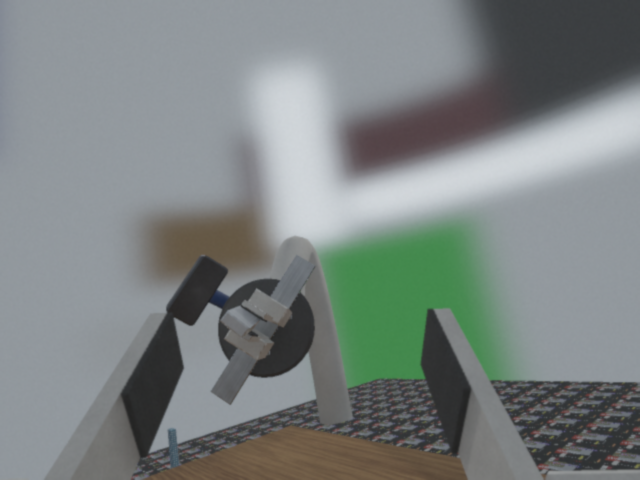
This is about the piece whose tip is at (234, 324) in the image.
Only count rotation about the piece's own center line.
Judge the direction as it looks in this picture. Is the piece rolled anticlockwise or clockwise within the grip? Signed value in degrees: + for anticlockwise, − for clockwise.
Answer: -6
